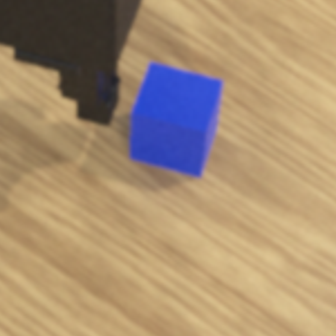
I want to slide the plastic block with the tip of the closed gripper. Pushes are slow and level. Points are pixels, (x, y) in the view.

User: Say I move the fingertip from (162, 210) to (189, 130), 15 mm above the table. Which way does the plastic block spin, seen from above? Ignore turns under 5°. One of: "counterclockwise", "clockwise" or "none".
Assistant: counterclockwise
